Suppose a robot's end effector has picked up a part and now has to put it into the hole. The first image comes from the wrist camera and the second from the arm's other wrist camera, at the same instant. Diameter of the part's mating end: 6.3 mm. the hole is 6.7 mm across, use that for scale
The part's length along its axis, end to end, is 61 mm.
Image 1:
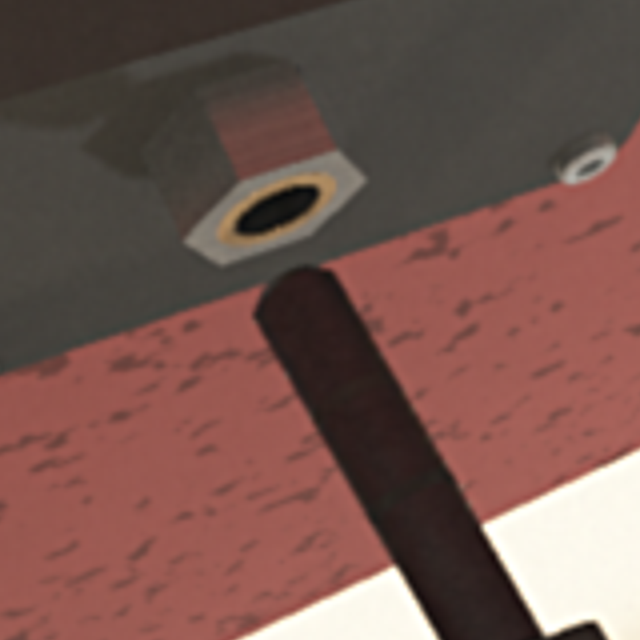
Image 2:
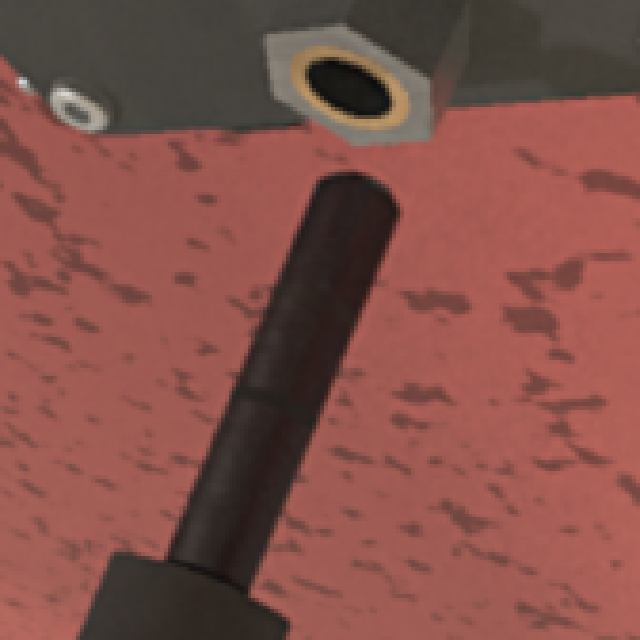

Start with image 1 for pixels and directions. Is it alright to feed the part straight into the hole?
No. Tilt the part's tail end 3° left and 4° farther from the camera, pivoting on its tip. Move the part 2 mm right and 3 mm farther from the camera. Then slide it straight in.
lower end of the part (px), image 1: [288, 285]
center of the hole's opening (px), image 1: [277, 210]
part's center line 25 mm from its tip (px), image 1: [473, 606]
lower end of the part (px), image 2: [363, 187]
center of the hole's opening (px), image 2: [349, 88]
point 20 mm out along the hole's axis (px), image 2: [234, 338]
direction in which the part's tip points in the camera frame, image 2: [0.38, -0.92, 0.09]
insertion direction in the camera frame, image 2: [0.41, -0.89, 0.18]
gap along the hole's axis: 6 mm
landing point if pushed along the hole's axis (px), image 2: [397, 110]
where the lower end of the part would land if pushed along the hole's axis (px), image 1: [247, 202]

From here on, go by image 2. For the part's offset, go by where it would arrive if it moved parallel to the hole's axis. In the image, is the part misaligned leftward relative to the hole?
No

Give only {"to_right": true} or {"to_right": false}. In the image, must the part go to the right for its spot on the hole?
{"to_right": false}

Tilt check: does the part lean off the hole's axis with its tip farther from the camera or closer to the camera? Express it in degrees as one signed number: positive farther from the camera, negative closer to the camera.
-5

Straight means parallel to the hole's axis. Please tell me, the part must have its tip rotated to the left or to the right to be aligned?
To the right.
